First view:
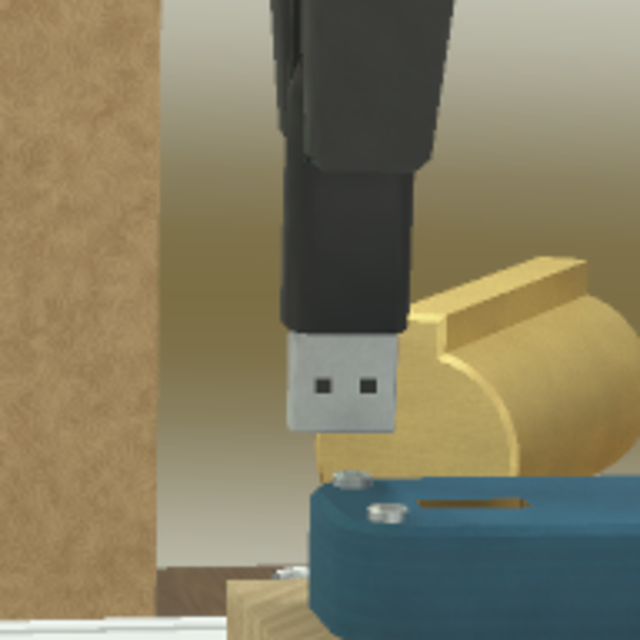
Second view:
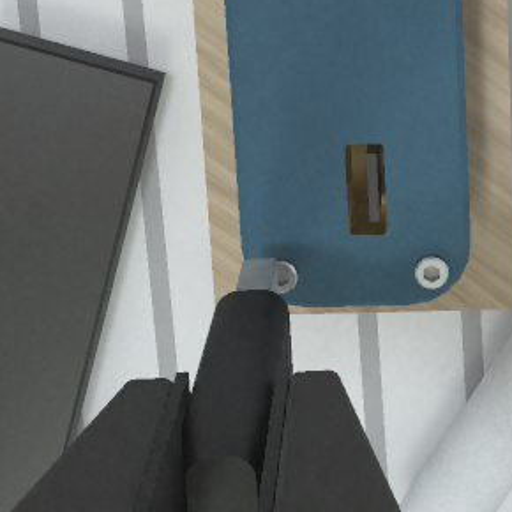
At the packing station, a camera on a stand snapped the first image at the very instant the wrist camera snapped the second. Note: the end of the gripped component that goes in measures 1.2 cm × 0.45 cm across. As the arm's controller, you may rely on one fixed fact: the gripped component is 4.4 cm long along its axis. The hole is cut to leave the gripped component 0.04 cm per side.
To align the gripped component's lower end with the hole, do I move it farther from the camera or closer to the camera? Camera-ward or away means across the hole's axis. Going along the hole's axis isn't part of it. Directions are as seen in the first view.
closer

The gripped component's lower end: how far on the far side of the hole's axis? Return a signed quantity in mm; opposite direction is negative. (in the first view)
11.1

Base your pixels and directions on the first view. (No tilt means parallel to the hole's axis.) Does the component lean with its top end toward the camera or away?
toward

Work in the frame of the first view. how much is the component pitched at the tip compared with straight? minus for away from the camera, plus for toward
-2.8°
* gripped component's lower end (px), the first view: (340, 430)
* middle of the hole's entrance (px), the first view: (473, 503)
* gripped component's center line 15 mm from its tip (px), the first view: (344, 301)
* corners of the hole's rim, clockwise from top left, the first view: (413, 500), (522, 498), (533, 507), (423, 508)
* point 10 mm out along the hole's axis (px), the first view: (475, 416)
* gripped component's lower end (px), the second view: (262, 301)
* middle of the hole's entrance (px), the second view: (366, 189)
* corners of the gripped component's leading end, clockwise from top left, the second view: (242, 258), (276, 257), (282, 343), (248, 344)
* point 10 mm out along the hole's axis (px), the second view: (363, 216)
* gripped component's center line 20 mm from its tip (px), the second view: (248, 377)
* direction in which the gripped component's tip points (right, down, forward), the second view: [0.00, -0.15, 0.99]
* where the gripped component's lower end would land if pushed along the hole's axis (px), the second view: (268, 281)
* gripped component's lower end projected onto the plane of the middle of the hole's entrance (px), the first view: (339, 482)
